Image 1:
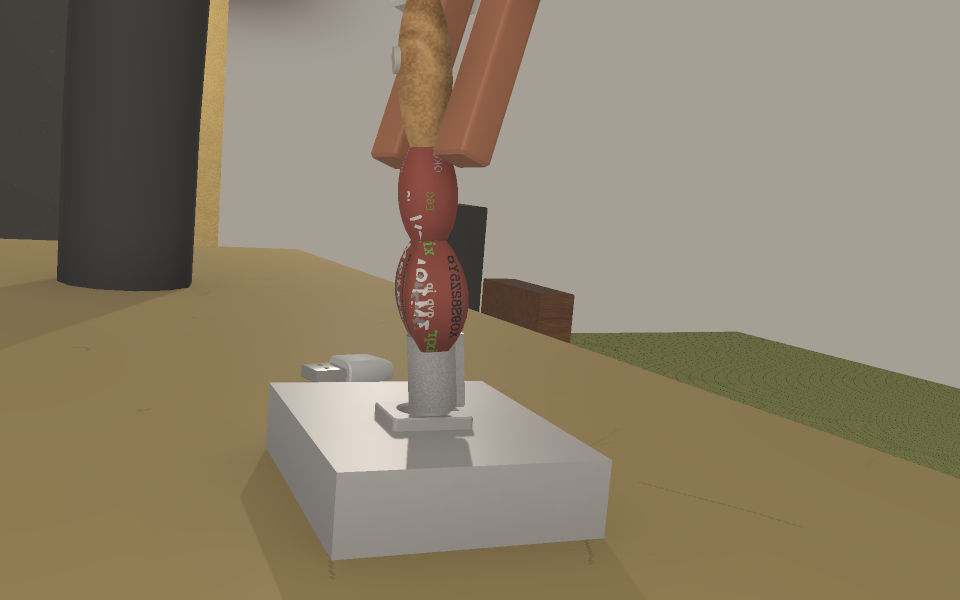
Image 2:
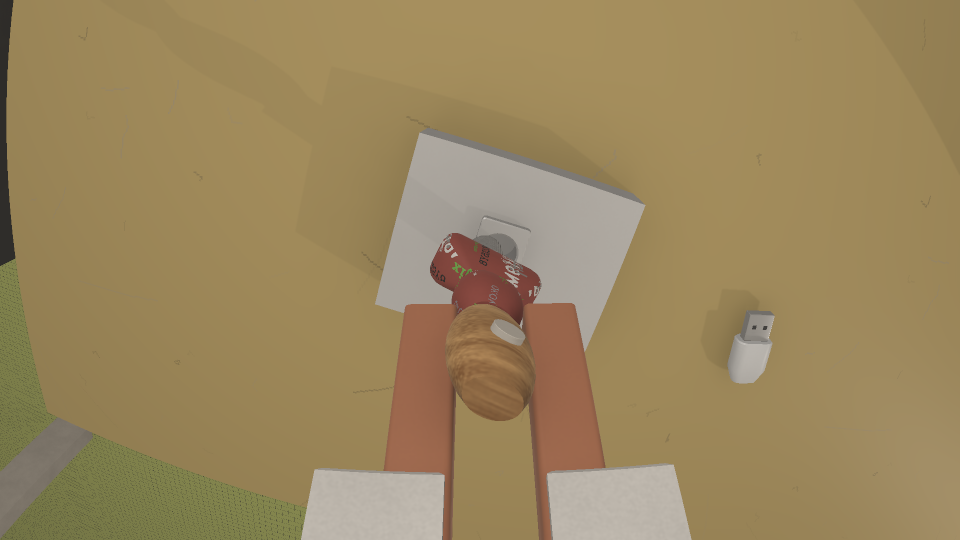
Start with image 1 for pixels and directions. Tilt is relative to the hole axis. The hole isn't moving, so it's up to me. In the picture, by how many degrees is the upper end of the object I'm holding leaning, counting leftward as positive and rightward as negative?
6°

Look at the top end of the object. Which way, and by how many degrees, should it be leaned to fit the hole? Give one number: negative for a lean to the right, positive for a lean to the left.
-6°

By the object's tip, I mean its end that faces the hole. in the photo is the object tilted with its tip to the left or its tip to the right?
right

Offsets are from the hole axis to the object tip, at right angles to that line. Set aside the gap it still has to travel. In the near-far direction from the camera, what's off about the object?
It's too near the camera.

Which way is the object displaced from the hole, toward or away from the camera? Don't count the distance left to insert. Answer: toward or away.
toward

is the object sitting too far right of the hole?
yes

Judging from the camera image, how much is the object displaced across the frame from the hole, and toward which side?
2.2 mm toward the right
